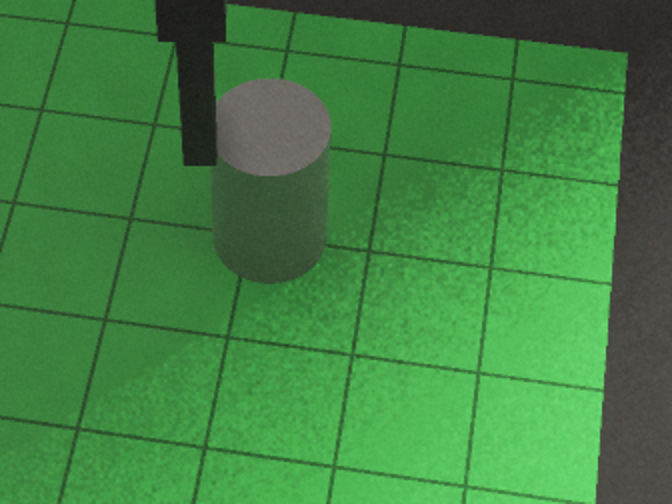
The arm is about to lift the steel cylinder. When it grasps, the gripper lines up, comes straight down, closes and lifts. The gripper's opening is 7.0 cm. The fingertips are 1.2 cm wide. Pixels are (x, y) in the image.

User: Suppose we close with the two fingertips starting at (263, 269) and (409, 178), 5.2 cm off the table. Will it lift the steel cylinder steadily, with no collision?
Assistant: No
